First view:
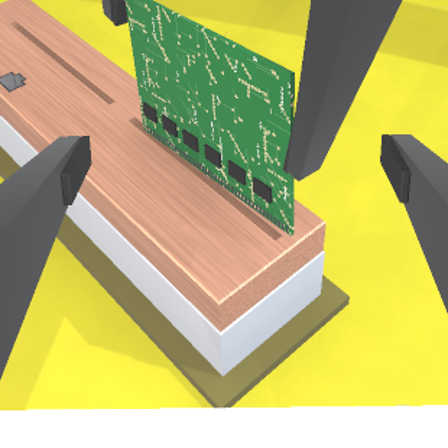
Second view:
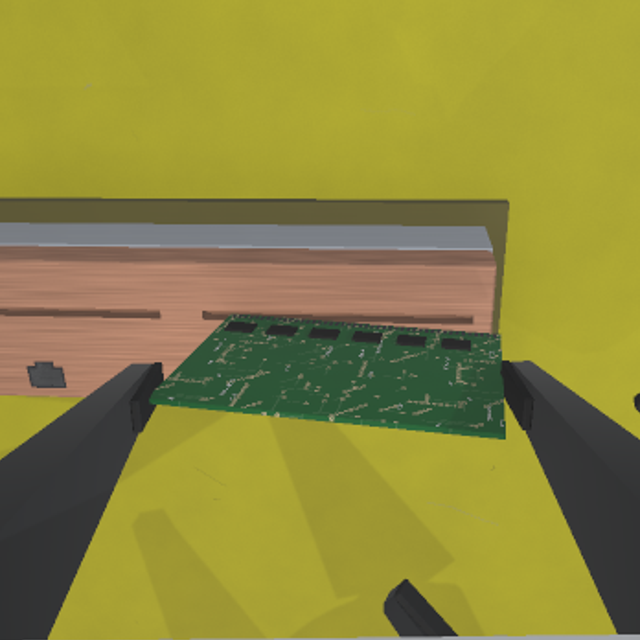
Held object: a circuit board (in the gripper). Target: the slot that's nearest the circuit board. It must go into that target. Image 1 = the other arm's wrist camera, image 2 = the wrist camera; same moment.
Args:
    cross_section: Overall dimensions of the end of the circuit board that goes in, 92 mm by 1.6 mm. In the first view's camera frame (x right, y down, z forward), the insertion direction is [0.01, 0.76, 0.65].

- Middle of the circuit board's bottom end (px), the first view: (211, 177)
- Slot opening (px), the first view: (198, 172)
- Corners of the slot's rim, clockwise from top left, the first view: (129, 121), (135, 117), (281, 234), (274, 239)
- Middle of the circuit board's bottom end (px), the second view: (361, 325)
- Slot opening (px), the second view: (335, 317)
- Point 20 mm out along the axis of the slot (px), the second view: (330, 342)
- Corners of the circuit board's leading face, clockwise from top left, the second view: (237, 313), (493, 333), (493, 337), (237, 318)
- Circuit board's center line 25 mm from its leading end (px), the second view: (348, 354)
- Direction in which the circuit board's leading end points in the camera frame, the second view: [0.19, -0.37, 0.91]
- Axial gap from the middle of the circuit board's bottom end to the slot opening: 4.9 mm
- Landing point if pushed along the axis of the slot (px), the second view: (362, 319)
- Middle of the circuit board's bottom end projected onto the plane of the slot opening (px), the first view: (211, 185)
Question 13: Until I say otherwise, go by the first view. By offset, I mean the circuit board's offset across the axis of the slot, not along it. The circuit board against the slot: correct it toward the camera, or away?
away
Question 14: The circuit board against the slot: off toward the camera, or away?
toward the camera
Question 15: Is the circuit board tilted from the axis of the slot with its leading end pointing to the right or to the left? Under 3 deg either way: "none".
none
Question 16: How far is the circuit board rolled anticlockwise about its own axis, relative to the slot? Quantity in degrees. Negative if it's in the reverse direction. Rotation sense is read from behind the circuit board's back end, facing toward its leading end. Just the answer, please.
-1
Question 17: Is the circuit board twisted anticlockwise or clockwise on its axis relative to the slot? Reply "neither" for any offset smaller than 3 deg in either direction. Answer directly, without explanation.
neither
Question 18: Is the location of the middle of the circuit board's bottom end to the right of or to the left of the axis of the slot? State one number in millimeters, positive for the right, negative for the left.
5.0
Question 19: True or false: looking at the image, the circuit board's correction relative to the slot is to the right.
False
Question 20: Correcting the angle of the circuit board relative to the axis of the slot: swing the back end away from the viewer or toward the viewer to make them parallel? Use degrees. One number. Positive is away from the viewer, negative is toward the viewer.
-6
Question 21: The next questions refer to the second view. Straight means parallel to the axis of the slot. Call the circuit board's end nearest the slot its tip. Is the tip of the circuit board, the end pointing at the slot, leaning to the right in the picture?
Yes
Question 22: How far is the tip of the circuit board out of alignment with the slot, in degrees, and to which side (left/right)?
6 degrees, right
